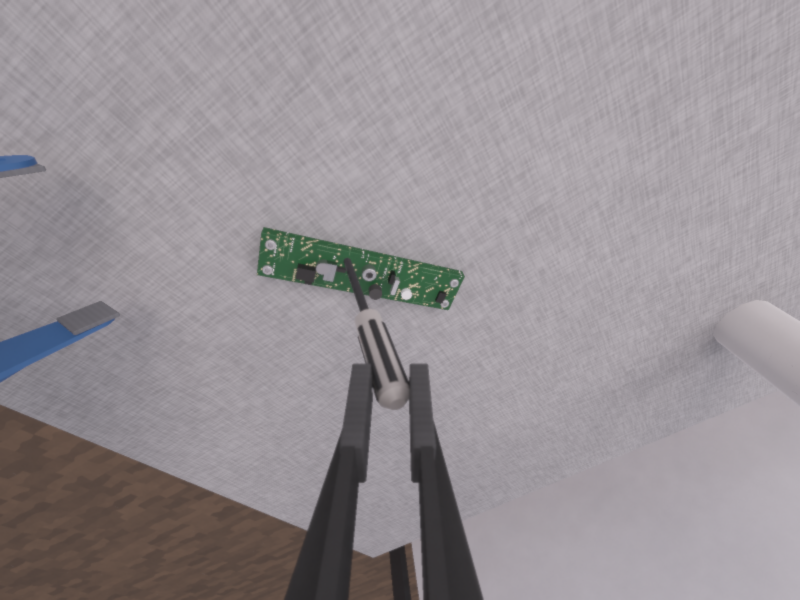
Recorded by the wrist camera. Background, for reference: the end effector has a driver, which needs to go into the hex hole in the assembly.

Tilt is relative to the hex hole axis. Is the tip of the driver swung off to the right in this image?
No.
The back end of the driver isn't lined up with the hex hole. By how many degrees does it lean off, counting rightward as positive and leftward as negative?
+9.3°
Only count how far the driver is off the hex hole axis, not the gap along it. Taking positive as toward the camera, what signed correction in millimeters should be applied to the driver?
-12.6 mm
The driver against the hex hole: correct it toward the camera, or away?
away
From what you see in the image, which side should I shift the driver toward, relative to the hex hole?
The right
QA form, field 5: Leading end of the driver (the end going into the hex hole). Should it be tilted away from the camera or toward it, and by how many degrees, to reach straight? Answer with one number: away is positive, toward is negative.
2.2°
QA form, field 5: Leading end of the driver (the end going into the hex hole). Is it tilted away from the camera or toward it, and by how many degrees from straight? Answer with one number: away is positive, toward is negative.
-2.2°
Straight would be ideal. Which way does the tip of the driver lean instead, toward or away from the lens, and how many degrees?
Toward the lens, 2.2°
